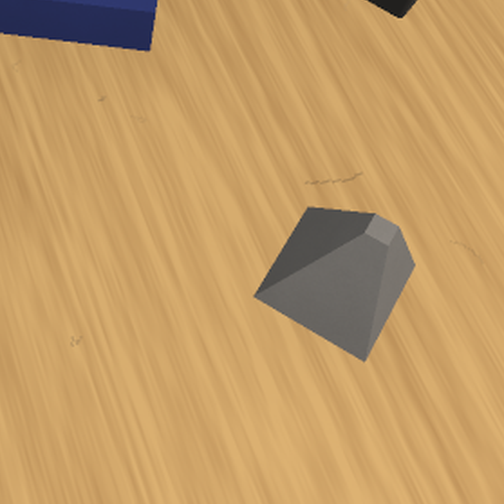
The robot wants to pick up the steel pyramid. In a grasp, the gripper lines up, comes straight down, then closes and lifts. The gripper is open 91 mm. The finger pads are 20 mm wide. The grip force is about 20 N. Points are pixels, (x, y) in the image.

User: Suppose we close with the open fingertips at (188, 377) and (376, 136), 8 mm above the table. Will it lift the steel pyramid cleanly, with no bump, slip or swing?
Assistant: Yes.
